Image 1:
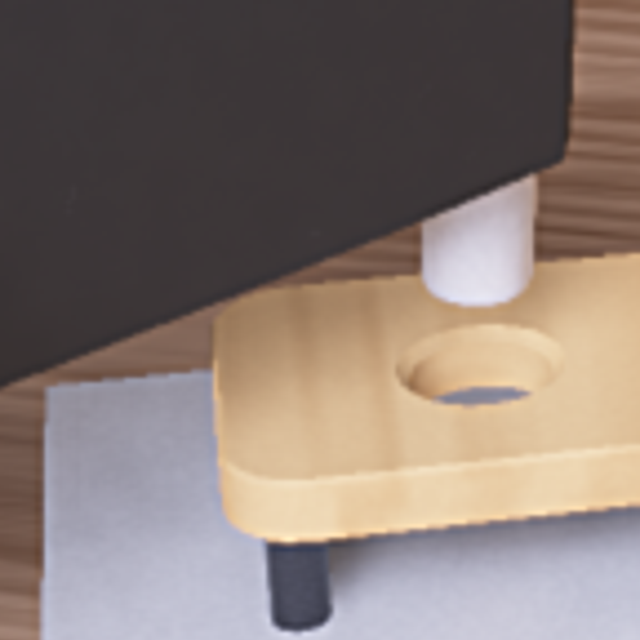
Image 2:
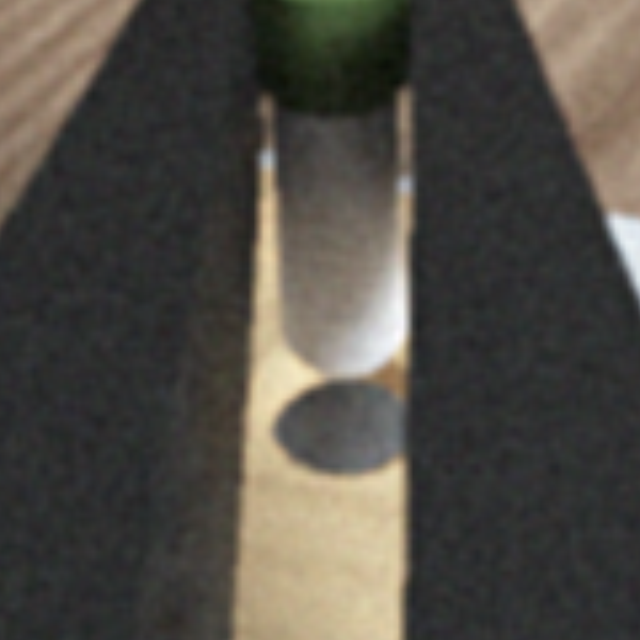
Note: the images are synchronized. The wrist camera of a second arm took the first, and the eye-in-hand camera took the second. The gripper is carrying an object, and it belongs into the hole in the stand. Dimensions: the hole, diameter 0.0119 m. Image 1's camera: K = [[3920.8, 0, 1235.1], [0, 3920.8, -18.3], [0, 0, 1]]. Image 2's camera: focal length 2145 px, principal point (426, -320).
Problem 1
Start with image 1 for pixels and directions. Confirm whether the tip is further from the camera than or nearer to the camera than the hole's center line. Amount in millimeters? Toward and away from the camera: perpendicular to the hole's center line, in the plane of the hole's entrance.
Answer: 0 mm

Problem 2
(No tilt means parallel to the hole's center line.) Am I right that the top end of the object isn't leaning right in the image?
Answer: No
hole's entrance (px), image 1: (480, 364)
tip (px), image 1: (476, 283)
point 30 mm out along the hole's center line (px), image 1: (463, 36)
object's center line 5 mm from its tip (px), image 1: (478, 228)
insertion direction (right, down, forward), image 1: [-0.03, 0.92, 0.39]
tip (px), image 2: (341, 334)
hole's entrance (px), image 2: (343, 398)
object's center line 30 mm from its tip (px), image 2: (332, 16)
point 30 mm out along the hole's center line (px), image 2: (337, 121)
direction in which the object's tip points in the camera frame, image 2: [0.00, 0.86, 0.51]
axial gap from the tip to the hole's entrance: 8 mm
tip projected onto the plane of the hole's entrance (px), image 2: (342, 398)
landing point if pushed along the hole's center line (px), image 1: (480, 364)
